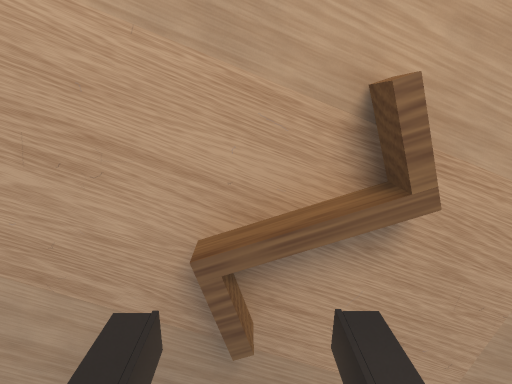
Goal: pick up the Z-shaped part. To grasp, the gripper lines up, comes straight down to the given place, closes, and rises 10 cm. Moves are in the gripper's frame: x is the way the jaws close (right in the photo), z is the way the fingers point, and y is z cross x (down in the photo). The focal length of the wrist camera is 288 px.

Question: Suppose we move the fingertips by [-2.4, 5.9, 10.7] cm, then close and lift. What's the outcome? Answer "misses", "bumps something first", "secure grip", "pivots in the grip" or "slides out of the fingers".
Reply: secure grip

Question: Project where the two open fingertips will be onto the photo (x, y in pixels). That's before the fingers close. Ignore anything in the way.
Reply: [176, 289] and [257, 289]

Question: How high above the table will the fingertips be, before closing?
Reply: 1.3 cm
